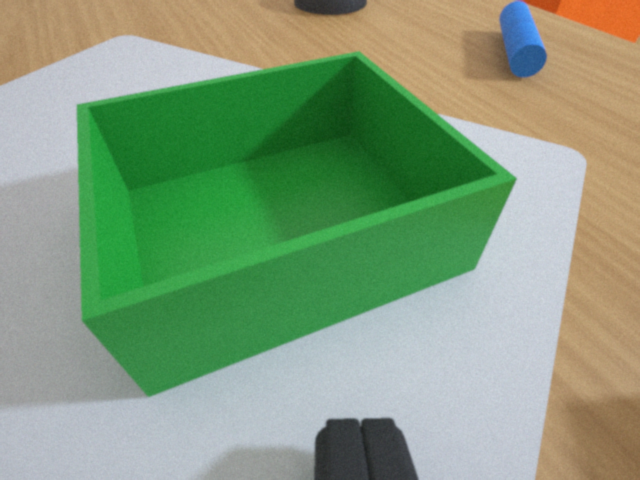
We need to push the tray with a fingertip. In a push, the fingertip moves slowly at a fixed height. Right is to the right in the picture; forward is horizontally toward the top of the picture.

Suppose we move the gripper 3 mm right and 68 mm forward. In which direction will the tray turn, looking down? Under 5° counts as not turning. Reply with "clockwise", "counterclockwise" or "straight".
counterclockwise
